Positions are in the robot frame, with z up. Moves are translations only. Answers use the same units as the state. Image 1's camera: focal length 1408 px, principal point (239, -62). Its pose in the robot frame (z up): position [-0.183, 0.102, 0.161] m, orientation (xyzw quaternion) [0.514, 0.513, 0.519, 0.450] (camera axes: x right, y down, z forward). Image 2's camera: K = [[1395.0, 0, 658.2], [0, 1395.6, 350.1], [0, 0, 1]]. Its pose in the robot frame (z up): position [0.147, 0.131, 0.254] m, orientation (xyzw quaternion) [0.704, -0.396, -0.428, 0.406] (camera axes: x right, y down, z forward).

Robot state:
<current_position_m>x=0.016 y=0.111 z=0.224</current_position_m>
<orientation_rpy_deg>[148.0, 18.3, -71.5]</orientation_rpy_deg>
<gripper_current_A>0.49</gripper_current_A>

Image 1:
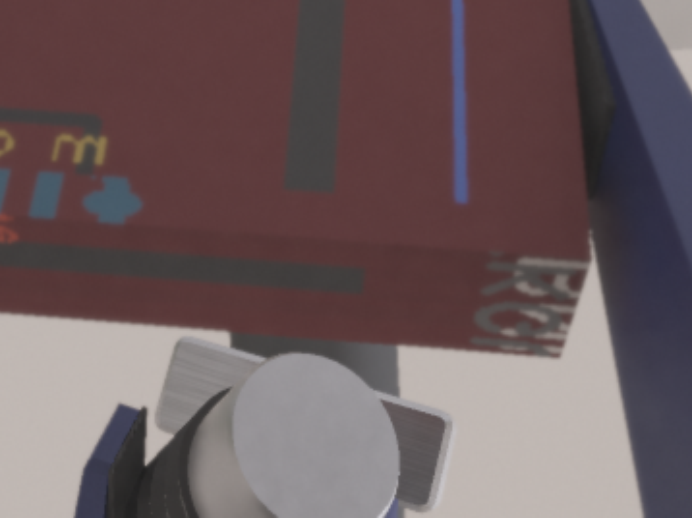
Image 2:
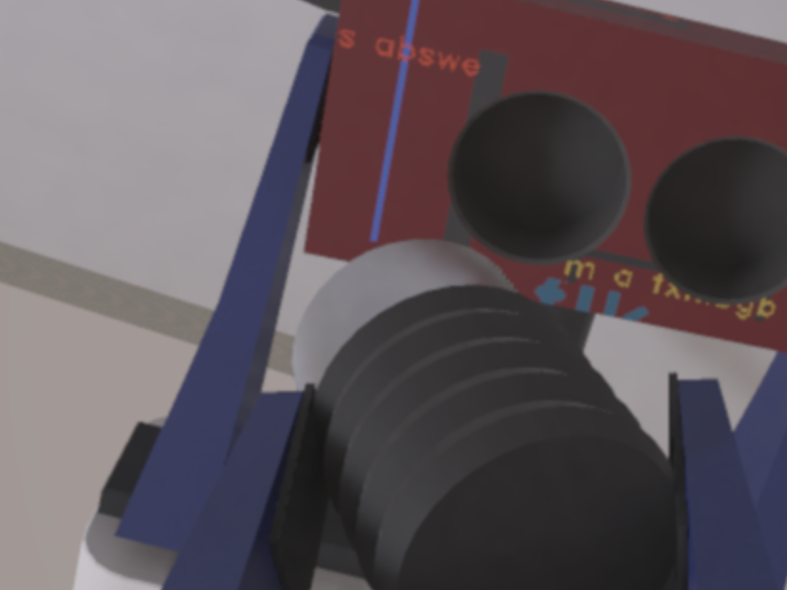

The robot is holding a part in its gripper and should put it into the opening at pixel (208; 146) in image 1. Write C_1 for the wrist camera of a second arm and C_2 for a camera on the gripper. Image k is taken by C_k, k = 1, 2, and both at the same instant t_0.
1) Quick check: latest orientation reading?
[148.0, 18.3, -71.5]
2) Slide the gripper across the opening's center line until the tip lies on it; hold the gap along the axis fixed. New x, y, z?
x=0.017 y=0.099 z=0.223
